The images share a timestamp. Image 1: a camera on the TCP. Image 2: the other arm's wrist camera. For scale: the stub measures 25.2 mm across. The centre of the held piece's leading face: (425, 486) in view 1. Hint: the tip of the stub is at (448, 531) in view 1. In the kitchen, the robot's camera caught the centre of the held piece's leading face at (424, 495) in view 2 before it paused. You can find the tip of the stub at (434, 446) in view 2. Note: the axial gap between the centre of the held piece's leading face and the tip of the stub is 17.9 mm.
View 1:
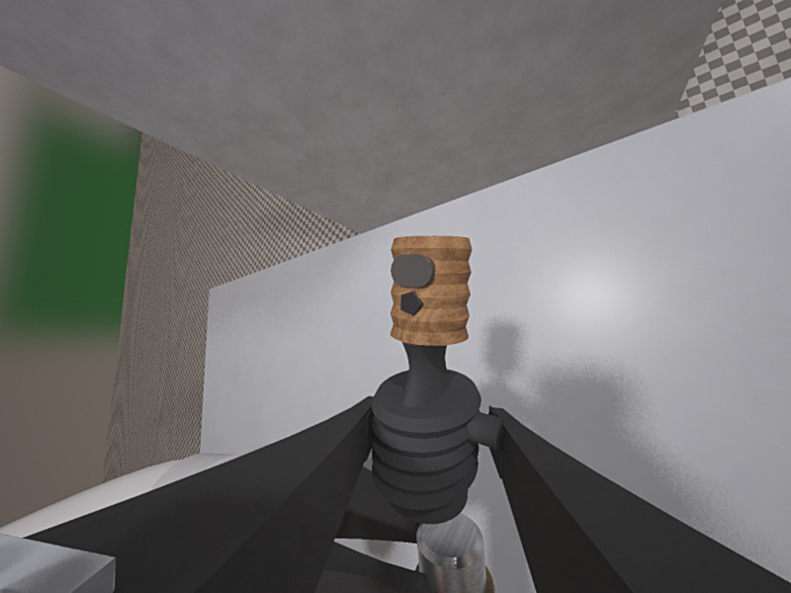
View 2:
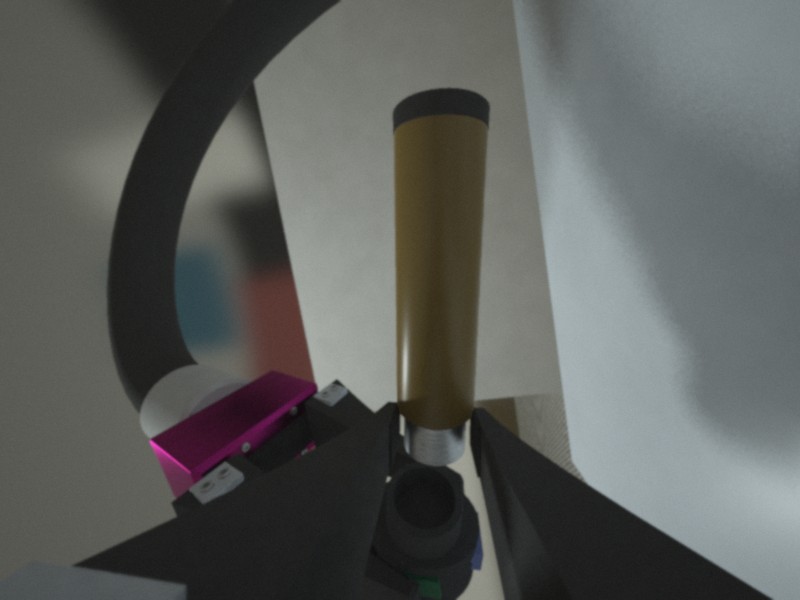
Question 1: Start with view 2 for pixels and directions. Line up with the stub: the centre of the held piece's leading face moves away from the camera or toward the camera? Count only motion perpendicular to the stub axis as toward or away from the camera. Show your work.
View 2: leading end at (424, 495), stub at (434, 446)
View 1: leading end at (425, 486), stub at (448, 531)
Let g be the gap along the axis, d the offset away from view 2's camera, and s the offset to the right in view 2
s ≈ -3.9 mm
In view 2 it looks 18.1 mm out along the axis: 0.77 g - 0.63 d - 0.01 s = 18.1
In view 1 it looks -7.7 mm across the axis (right is positive): 0.9 d + 0.45 s = -7.7
Solving: g = 18.1 mm, d = -6.6 mm
Answer: away
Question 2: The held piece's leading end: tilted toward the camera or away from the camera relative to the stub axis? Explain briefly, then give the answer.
Leading end at (424, 495)
50 mm back along its center line: (419, 569)
If it were straight, that would be at (423, 587)
The difference has a component of 16.7 px away from the camera
At about 2.53 px/mm, that's 16.7 / 2.53 = 6.6 mm
Its tail end leans asin(6.6 / 50) = 8° that way, so its leading end points toward the camera
Answer: toward
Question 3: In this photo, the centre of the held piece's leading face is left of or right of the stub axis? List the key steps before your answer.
Leading end at (424, 495), stub at (434, 446)
Gap along the axis ≈ 17.9 mm
Pushed straight on, it lands at (424, 457)
Its miss has a component of 9.5 px left
Scale that way ≈ 2.46 px/mm
Offset = 9.5 / 2.46 = 3.9 mm
Answer: left
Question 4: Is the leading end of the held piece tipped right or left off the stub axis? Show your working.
Leading end at (424, 495)
50 mm back along its center line: (419, 569)
If it were straight, that would be at (423, 587)
The difference has a component of 4.2 px left
At about 2.19 px/mm, that's 4.2 / 2.19 = 1.9 mm
Its tail end leans asin(1.9 / 50) = 2° that way, so its leading end points right
Answer: right
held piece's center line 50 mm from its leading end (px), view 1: (428, 361)
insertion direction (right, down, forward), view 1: [0.08, 1.00, 0.02]
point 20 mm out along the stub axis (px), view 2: (433, 486)
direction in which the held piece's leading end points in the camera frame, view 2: [0.01, -0.94, -0.34]
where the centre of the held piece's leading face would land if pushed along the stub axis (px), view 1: (429, 532)
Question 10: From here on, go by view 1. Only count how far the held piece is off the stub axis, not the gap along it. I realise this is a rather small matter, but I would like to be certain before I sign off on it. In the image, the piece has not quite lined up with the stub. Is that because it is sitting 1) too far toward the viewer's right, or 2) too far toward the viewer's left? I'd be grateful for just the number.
2
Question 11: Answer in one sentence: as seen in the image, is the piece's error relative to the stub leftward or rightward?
Its error is leftward.
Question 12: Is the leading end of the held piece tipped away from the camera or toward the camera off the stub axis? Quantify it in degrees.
away, 6 degrees
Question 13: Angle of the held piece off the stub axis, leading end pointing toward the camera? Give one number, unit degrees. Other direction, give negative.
-6
